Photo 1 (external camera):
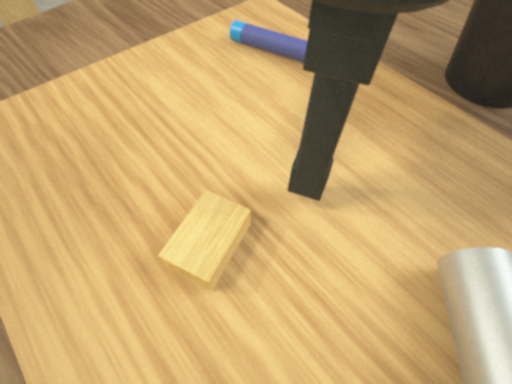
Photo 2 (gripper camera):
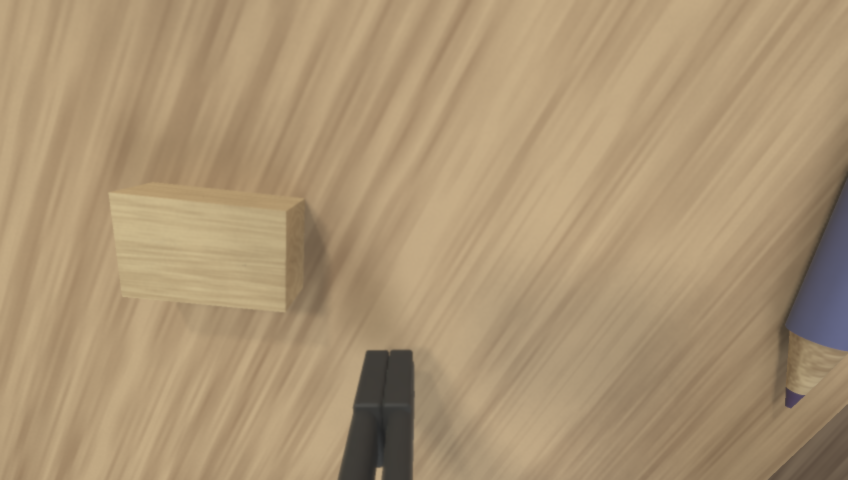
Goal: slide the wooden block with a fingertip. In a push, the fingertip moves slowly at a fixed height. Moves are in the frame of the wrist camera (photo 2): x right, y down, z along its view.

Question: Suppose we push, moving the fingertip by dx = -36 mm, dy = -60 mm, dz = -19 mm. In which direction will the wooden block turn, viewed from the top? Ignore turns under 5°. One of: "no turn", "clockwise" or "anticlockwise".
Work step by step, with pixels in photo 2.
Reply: The push goes from (390, 377) to (242, 165).
In photo 2, it goes mostly up.
The center of mass is at (217, 245). Projected to the push's height, it's at (209, 250).
The push's line passes right of the center of mass.
Pushing up, right of the center of mass, turns it counterclockwise.
Answer: anticlockwise
